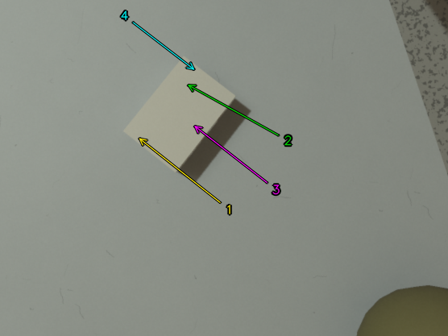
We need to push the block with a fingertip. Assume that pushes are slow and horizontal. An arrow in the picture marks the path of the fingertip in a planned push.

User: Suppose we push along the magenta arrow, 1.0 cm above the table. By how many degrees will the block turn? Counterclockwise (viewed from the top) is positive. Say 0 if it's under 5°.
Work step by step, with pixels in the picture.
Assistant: The push goes from [267, 182] to [195, 126].
In the picture, it goes mostly left.
The center of mass is at [180, 115].
The push's line passes through the center of mass.
Pushing left, through the center of mass, slides it with almost no turn.
Answer: 0
